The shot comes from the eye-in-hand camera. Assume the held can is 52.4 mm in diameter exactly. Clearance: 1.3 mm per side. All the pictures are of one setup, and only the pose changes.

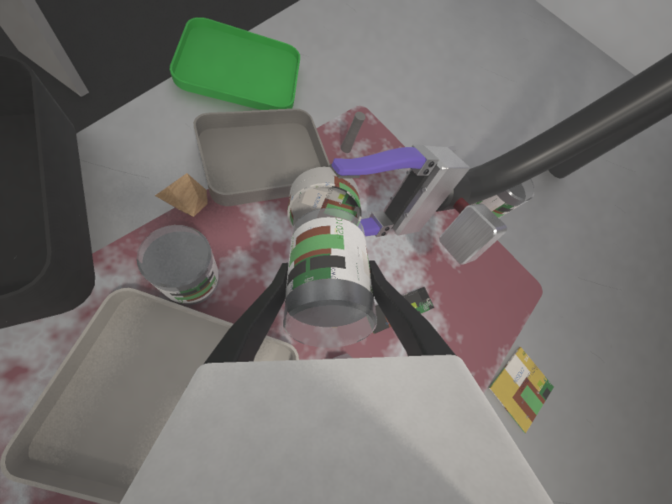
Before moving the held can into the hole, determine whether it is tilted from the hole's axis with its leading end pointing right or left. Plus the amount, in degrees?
0°
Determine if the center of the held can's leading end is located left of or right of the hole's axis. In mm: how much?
right, 2.2 mm
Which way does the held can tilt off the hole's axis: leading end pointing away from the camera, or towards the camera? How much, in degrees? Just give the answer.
0°
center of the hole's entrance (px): [324, 216]

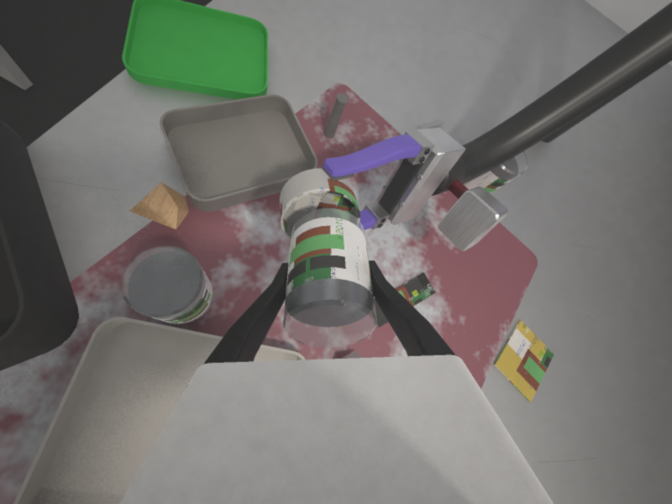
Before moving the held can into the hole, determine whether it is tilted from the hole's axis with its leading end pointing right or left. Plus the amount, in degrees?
right, 6°
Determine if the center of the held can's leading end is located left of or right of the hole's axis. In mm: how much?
right, 3.5 mm
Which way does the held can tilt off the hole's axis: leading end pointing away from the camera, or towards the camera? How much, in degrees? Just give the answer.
away, 5°
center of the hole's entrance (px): [321, 221]

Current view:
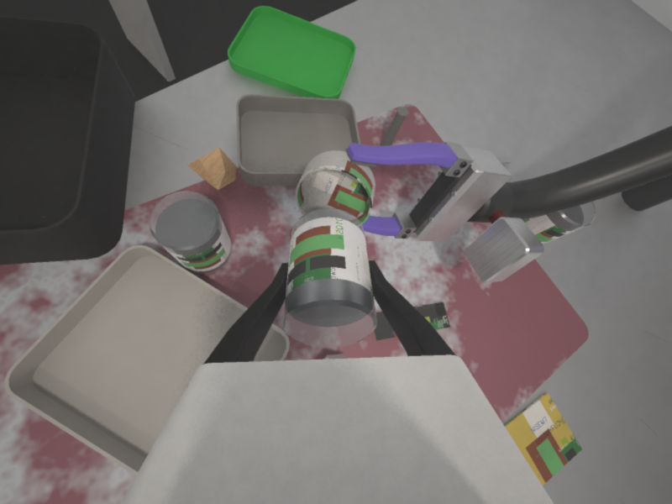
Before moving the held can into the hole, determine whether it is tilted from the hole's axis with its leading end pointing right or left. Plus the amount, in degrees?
left, 13°
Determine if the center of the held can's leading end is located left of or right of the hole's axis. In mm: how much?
right, 3.6 mm
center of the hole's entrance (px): [333, 202]

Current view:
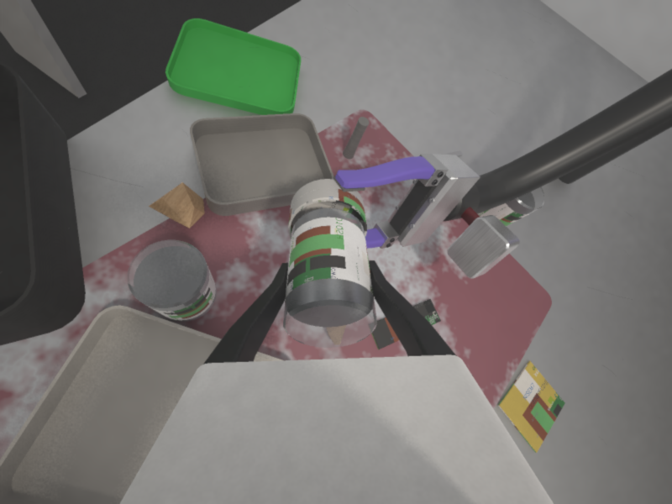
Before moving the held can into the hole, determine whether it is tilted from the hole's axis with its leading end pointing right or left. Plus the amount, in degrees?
0°
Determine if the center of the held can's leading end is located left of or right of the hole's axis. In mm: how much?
0.0 mm
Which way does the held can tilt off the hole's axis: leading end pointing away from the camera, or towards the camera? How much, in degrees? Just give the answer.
0°
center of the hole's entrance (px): [328, 231]

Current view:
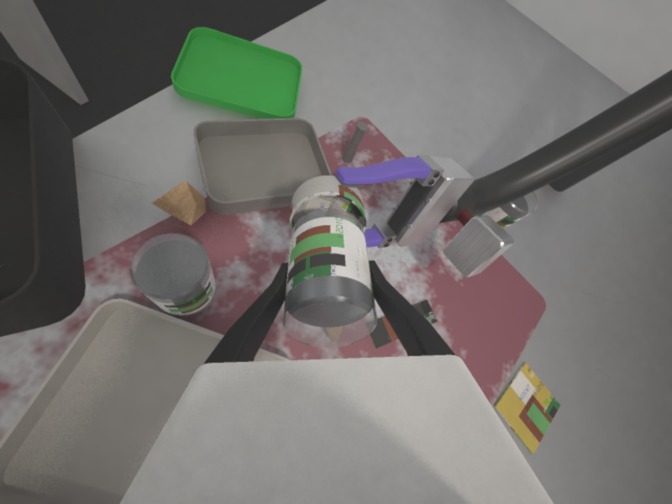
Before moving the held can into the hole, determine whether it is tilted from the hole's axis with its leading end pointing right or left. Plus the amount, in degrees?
0°
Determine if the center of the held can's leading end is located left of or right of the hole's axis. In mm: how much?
left, 0.2 mm
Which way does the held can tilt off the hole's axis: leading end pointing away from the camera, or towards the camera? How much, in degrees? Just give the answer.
0°
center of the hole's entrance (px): [328, 226]
